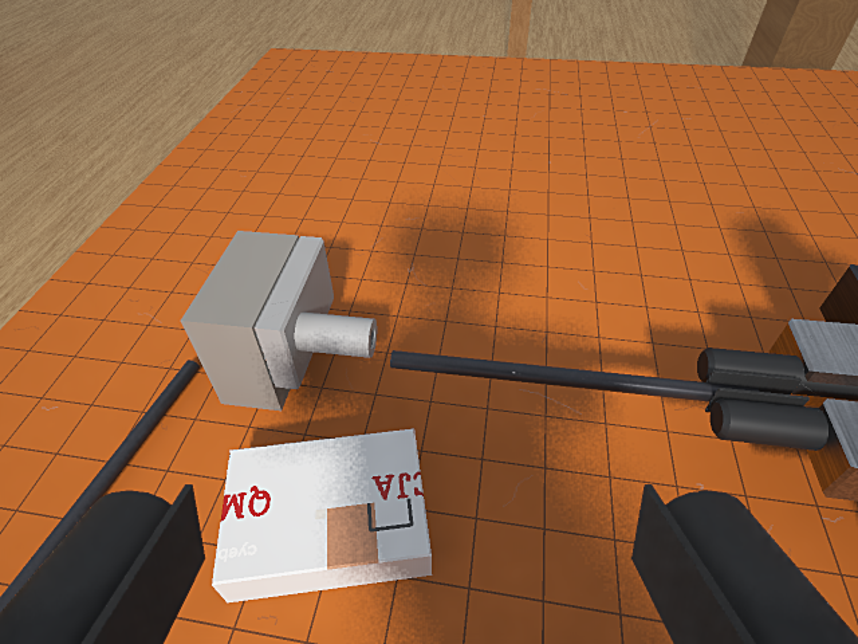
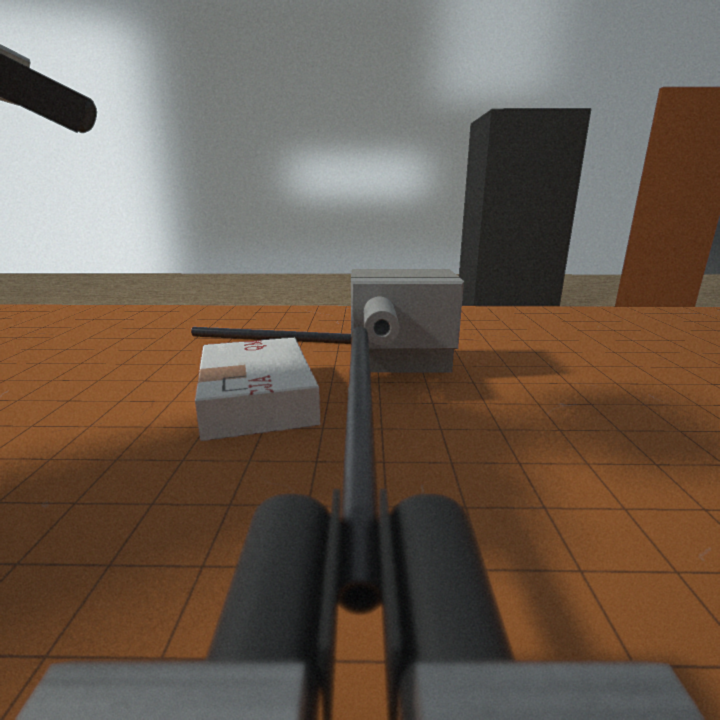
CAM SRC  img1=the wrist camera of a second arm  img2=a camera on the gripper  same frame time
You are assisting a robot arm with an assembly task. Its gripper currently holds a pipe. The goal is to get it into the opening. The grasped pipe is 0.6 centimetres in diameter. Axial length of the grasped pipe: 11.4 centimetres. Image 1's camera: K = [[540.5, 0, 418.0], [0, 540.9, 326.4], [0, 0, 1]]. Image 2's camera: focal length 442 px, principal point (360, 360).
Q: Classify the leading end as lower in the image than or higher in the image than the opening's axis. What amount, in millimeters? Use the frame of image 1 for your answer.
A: 6 mm lower

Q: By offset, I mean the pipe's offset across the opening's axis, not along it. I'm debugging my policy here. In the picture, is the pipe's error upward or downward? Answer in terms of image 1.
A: Downward

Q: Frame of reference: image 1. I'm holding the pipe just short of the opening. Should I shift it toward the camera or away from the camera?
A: I should shift it away from the camera.

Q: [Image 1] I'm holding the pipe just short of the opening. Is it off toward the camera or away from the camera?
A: It's off toward the camera.

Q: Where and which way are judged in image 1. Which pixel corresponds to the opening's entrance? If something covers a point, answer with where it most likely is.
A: (372, 338)

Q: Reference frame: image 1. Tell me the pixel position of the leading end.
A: (392, 359)

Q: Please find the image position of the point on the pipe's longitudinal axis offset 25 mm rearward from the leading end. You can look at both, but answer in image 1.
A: (466, 366)

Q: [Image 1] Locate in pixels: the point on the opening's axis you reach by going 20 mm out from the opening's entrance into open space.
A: (429, 344)

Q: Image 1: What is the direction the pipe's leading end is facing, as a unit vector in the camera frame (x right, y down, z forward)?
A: [-0.99, -0.10, 0.12]

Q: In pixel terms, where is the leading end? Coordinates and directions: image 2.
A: (360, 334)

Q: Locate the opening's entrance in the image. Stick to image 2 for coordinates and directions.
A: (381, 328)

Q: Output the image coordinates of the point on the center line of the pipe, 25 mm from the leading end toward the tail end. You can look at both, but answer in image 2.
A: (360, 357)

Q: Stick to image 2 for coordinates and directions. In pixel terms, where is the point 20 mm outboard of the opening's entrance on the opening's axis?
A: (384, 344)

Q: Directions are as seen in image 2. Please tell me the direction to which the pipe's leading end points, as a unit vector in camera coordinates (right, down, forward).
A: [0.00, -0.35, 0.94]

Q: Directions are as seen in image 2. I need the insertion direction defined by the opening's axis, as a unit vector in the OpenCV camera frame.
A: [0.00, -0.35, 0.94]

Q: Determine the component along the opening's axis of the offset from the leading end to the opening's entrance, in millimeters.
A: 8

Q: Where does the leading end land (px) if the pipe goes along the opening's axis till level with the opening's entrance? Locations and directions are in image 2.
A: (360, 327)

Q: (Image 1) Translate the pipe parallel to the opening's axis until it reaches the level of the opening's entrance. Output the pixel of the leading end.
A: (367, 356)

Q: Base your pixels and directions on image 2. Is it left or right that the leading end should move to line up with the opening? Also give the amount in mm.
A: 8 mm right

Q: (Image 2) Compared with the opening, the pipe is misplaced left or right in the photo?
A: Left
